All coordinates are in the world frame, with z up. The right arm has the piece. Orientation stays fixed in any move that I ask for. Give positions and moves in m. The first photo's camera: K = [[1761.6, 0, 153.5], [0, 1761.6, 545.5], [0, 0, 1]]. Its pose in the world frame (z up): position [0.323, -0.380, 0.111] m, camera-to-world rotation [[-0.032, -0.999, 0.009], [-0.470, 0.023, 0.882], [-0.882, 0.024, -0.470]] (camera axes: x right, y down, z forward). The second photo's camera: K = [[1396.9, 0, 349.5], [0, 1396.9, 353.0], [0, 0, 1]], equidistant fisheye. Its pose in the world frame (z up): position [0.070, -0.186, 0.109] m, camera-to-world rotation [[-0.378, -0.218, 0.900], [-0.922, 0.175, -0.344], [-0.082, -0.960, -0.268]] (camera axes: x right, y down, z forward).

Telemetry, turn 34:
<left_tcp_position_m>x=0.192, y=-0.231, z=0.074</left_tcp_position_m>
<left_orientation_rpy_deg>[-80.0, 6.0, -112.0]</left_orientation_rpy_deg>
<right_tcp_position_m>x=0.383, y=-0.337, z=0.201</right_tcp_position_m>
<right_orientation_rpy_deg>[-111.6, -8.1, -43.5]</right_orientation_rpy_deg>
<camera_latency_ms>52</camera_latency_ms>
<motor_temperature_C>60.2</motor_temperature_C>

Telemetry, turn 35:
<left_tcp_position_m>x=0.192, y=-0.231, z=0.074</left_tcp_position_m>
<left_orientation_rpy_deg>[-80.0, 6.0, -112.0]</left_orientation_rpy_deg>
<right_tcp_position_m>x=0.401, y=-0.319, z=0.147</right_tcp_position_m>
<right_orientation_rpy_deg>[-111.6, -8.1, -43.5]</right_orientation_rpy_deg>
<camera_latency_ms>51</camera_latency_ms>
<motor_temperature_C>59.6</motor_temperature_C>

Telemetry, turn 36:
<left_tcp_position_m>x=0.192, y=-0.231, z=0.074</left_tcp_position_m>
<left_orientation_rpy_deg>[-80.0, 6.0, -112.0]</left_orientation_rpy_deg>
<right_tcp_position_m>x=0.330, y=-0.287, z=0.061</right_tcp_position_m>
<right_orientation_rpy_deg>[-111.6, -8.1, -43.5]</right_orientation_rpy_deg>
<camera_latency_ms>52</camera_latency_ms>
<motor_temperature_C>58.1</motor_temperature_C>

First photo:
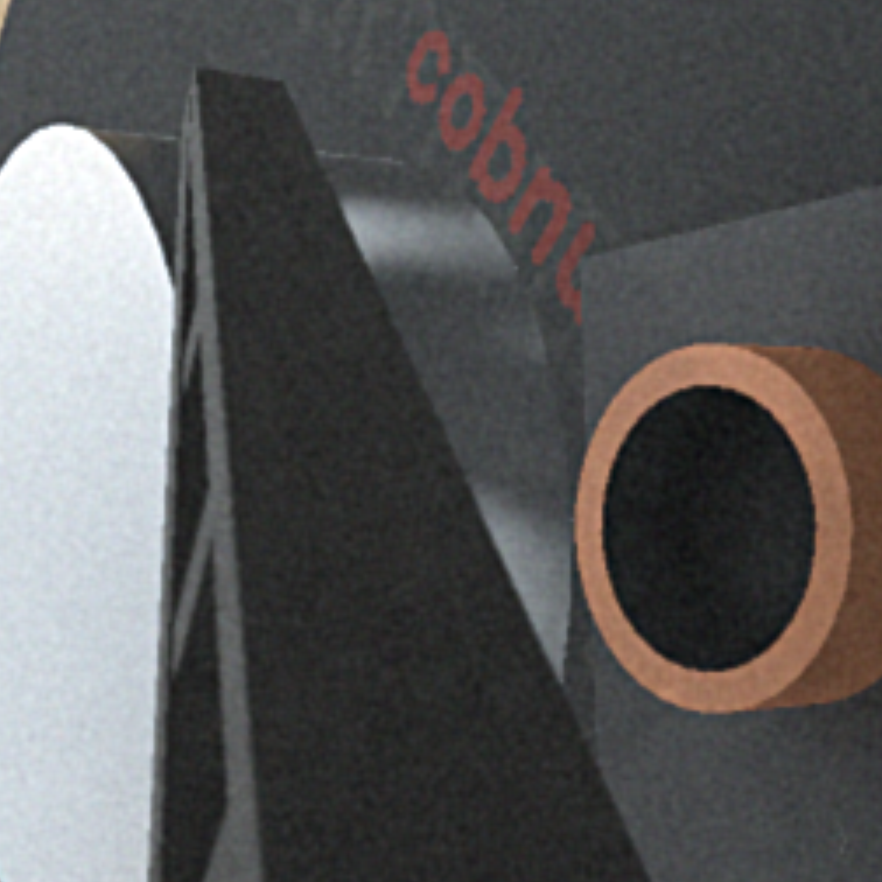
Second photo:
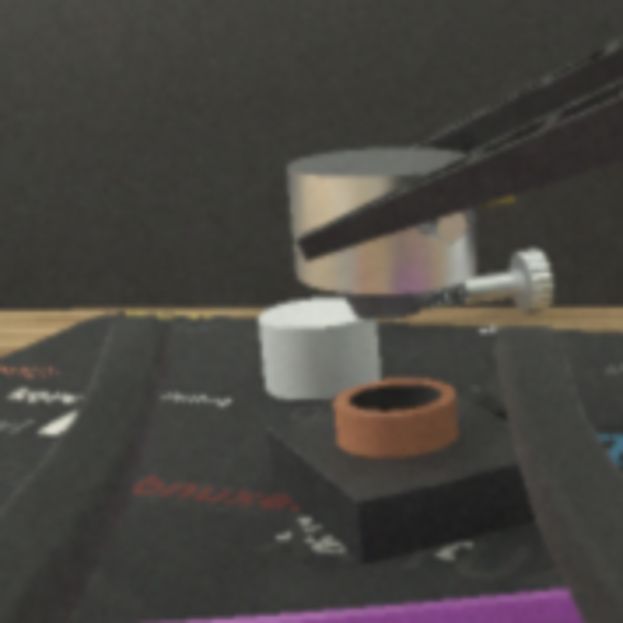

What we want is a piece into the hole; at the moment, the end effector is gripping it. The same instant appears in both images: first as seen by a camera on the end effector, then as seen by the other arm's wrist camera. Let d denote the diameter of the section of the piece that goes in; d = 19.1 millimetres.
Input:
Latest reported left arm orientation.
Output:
[-80.0, 6.0, -112.0]
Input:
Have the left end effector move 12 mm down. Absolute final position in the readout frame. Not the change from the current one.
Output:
x=0.192, y=-0.231, z=0.062
